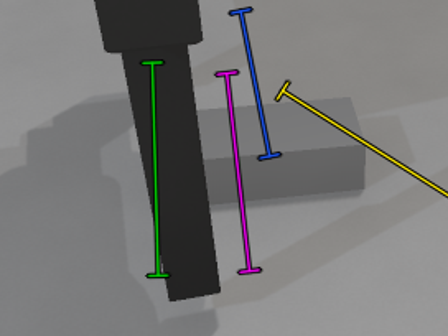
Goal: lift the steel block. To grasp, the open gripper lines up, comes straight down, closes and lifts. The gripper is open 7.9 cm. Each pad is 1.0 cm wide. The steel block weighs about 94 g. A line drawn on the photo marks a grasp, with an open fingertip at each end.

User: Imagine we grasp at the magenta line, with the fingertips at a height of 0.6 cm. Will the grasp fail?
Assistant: No
